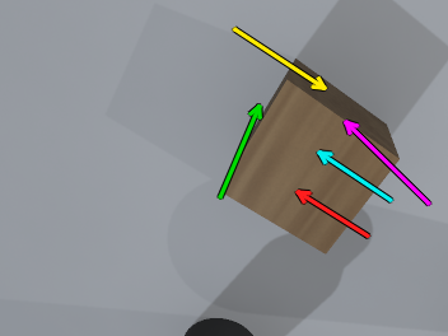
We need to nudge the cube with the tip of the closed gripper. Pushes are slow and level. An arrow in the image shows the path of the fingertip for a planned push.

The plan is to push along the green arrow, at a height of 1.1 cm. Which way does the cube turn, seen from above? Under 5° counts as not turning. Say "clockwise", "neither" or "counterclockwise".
clockwise
